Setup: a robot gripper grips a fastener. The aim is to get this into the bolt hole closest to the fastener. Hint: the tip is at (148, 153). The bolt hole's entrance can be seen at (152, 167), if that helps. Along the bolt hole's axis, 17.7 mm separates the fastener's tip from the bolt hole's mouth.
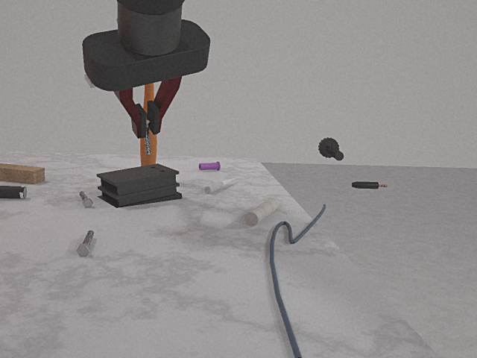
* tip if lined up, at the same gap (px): (151, 153)
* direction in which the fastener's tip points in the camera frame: [-0.04, 0.80, 0.60]
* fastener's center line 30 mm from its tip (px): (146, 132)

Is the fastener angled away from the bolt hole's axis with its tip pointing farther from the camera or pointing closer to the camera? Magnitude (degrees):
Hard to tell from this view: probably between 0° and 35° farther. I'd look again from closer, or from another side.
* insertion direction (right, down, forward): [0.01, 0.96, 0.26]

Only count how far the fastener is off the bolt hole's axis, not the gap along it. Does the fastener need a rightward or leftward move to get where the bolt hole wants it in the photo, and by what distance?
Rightward, 4 mm

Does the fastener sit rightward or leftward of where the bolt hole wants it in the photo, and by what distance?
Leftward, 4 mm

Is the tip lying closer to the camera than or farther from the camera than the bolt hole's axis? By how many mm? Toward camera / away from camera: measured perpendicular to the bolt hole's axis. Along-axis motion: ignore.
Unclear from this view: probably between 9 mm closer and 12 mm farther. I'd look again from closer, or from another side.
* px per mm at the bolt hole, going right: 0.8
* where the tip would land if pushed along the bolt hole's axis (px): (149, 167)
